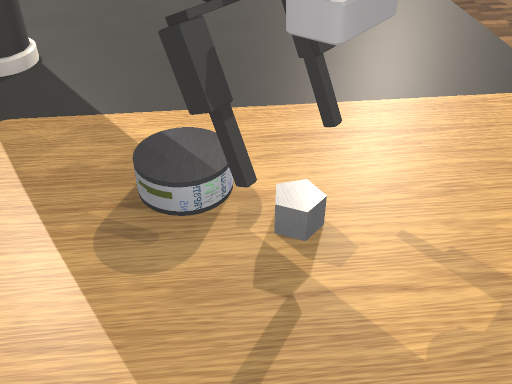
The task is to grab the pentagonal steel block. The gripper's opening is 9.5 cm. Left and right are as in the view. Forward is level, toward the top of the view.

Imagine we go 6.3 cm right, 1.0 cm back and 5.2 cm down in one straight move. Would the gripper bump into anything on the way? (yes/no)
no
